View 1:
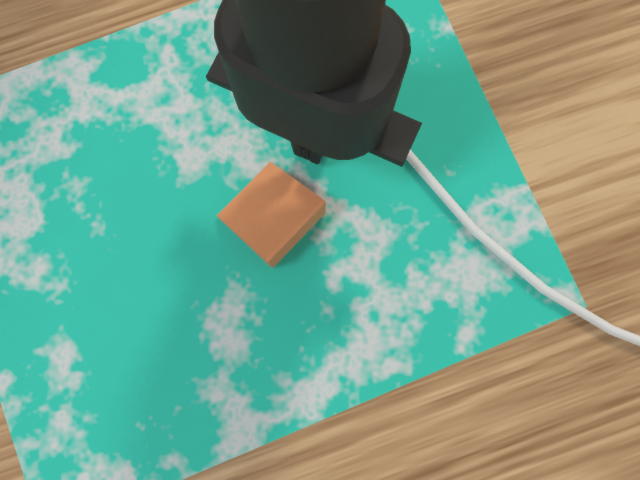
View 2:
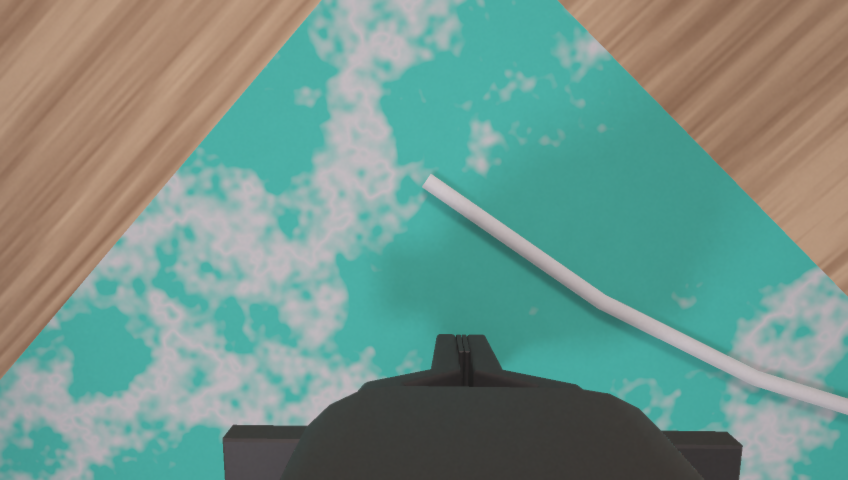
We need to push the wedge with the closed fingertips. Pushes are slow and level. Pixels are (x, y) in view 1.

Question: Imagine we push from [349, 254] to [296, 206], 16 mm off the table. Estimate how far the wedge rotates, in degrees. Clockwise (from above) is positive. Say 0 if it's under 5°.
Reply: -25
